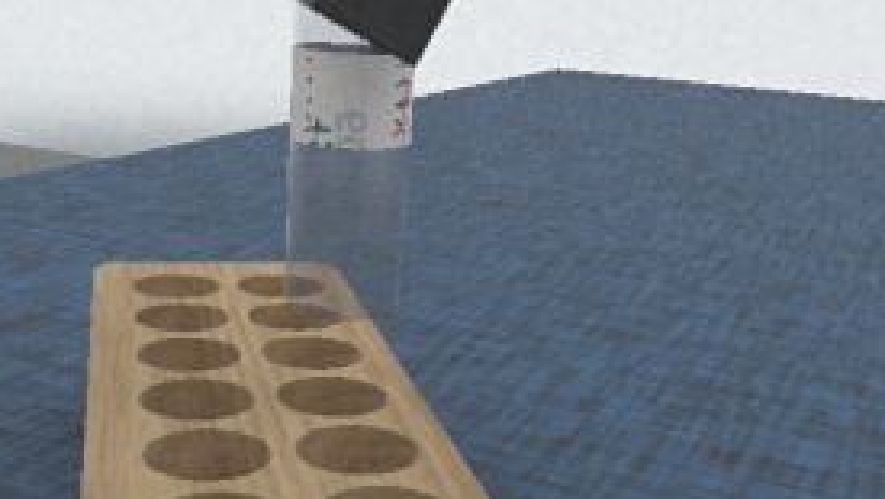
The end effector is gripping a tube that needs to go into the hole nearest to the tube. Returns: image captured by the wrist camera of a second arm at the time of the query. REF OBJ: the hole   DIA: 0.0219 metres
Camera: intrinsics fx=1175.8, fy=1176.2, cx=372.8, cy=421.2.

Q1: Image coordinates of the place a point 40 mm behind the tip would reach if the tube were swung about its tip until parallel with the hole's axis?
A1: (352, 83)
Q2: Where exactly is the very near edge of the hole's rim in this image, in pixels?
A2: (330, 416)
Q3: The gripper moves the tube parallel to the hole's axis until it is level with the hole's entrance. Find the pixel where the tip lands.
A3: (337, 400)
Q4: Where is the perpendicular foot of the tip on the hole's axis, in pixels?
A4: (336, 301)
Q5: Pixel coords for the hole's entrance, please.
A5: (331, 395)
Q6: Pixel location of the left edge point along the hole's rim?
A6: (275, 393)
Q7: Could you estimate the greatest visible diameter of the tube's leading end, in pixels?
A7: 102 px
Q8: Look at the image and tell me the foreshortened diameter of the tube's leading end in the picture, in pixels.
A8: 29 px
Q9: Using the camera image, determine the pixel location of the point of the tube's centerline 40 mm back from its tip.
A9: (352, 83)
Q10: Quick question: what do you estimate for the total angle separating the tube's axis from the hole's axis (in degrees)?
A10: 0.0 deg
